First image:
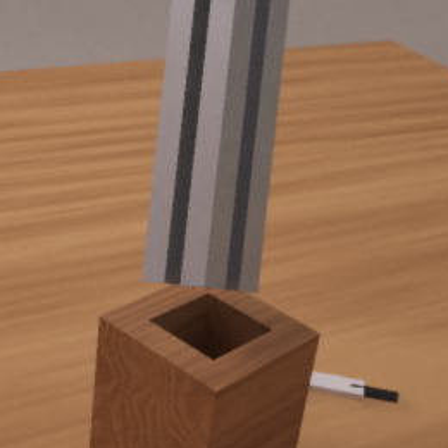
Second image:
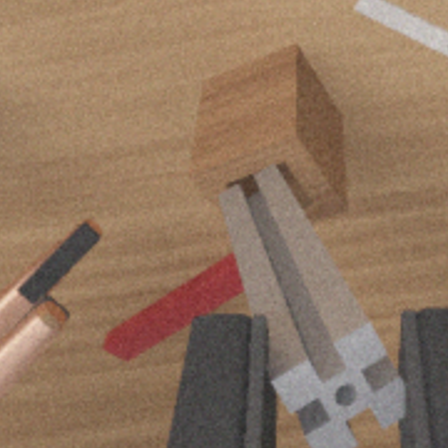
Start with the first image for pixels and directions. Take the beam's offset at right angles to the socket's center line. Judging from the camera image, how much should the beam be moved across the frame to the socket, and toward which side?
2.9 mm toward the right
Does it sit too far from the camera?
Yes.
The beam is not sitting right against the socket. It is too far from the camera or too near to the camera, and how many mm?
Too far from the camera, by 1.9 mm.
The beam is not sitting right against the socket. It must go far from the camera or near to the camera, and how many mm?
Near to the camera, by 1.9 mm.
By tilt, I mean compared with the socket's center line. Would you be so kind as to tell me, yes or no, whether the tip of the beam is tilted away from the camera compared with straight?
No
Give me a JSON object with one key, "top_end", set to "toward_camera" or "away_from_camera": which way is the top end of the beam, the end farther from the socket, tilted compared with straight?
{"top_end": "away_from_camera"}
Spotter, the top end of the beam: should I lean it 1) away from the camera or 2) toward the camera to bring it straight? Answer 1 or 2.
2
